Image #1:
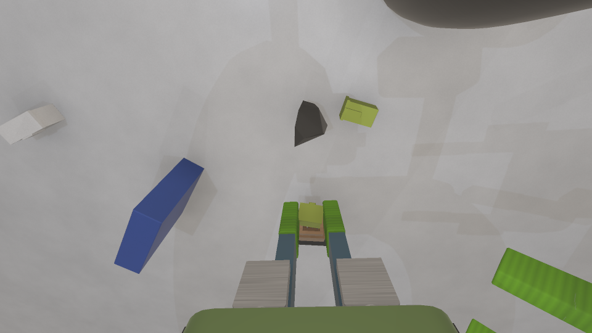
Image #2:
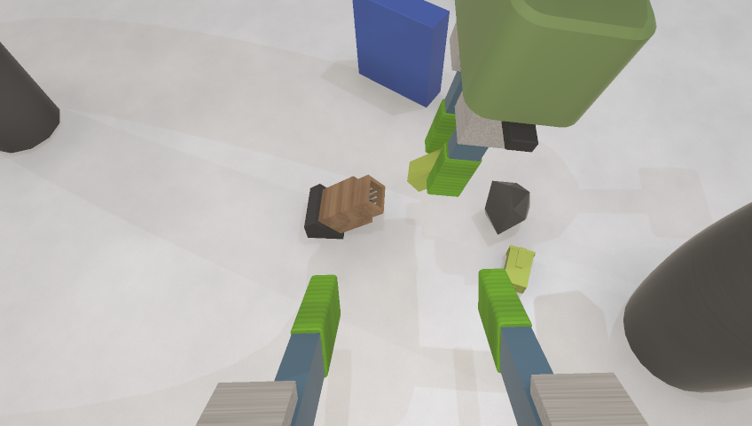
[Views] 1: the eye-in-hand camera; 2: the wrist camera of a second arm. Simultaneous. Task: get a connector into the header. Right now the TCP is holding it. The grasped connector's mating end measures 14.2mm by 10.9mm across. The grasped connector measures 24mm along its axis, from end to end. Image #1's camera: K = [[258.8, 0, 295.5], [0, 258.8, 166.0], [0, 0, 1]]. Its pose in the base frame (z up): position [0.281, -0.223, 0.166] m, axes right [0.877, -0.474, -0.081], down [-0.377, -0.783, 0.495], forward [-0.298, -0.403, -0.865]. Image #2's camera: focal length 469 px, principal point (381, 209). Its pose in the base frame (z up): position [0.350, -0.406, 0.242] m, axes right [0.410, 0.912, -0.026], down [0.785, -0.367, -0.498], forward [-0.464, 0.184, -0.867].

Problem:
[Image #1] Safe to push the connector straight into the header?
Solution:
No. Twist the connector 7° counterclockwise, as seen from its rear end. Move the connector 2 mm up in the image. Then guide it straight in.

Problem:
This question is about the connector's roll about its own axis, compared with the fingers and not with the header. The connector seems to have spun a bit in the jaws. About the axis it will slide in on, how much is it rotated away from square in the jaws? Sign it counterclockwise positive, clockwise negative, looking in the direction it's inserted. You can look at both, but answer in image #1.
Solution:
-11°
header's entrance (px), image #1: (311, 224)
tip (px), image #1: (311, 219)
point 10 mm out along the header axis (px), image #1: (311, 222)
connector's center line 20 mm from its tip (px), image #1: (310, 214)
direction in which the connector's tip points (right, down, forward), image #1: [0.06, 0.37, 0.93]
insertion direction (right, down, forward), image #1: [0.06, 0.37, 0.93]
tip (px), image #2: (413, 176)
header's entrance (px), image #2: (375, 193)
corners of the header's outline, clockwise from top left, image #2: (370, 179), (382, 187), (381, 208), (368, 200)
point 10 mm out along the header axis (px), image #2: (388, 188)
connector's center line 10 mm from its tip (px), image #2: (428, 171)
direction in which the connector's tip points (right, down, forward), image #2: [-0.76, 0.28, 0.58]
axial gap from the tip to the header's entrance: 29 mm
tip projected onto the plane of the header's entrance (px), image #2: (374, 192)
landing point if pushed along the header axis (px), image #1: (311, 225)
